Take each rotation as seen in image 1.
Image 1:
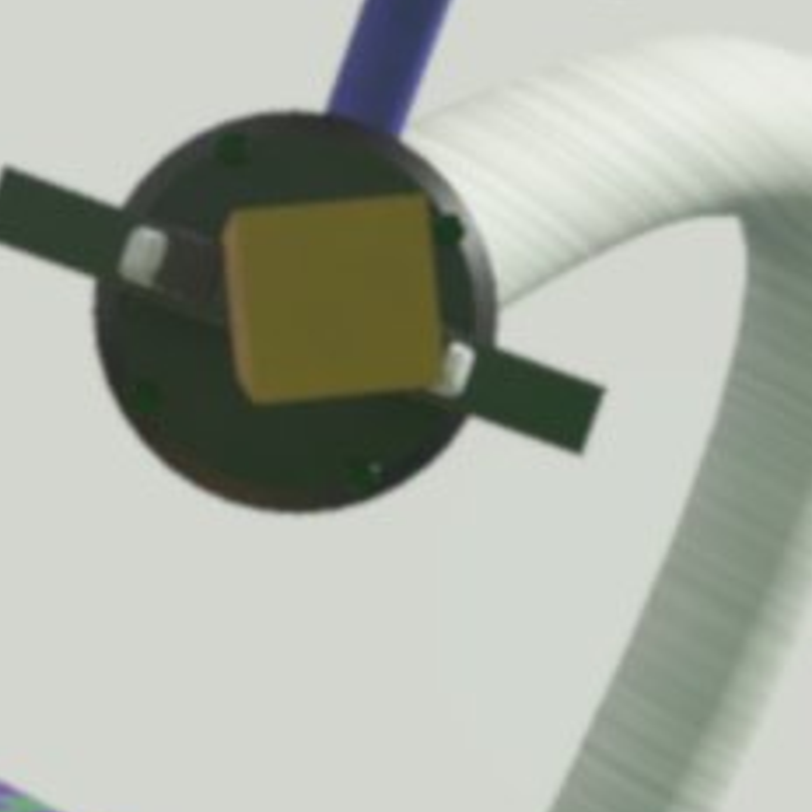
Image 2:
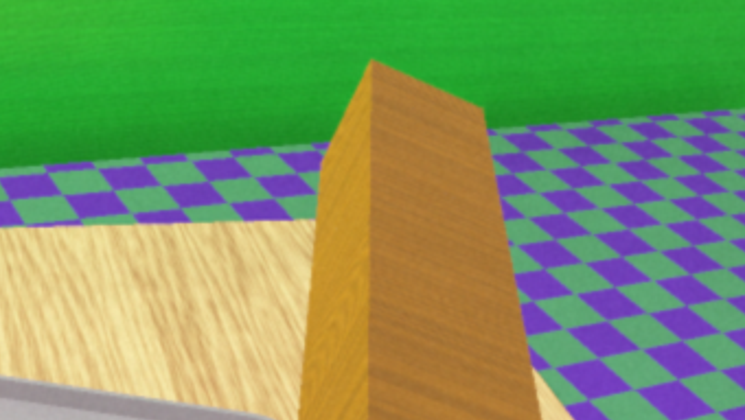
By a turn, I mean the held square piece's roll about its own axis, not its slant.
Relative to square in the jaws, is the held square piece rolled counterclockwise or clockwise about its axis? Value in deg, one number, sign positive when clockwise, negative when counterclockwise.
-25.7
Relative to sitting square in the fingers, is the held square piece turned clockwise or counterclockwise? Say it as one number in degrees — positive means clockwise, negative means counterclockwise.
-25.7
